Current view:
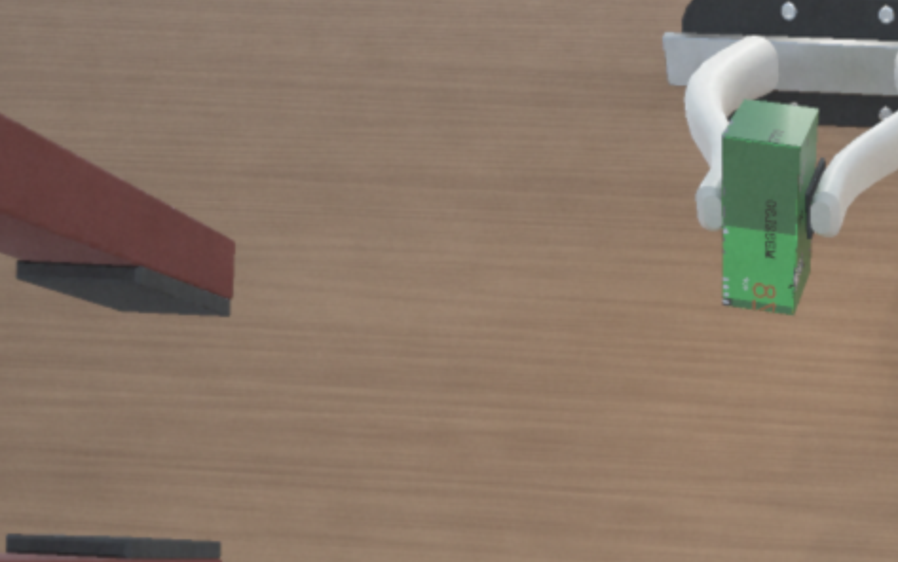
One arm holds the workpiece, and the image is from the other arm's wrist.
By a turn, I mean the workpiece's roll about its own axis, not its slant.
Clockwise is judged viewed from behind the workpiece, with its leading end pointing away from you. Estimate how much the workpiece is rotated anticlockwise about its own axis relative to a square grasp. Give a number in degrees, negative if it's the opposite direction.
5
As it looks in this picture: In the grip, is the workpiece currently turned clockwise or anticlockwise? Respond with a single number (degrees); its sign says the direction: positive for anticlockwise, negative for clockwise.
-5
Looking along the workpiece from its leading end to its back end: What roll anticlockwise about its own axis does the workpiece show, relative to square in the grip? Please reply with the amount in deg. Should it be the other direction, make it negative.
-5
